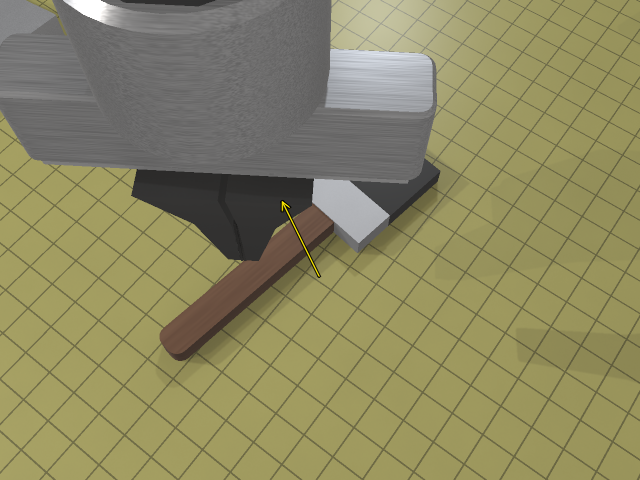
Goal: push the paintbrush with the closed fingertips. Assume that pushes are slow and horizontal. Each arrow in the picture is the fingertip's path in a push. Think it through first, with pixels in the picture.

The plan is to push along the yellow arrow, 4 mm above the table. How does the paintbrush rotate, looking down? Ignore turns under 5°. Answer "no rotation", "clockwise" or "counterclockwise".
Center of mass: [323, 216]
Path: [319, 276] to [282, 201]
Looking along the push, its line passes 18 mm left of the center of mass.
Pushing on the left turns it clockwise.
Answer: clockwise
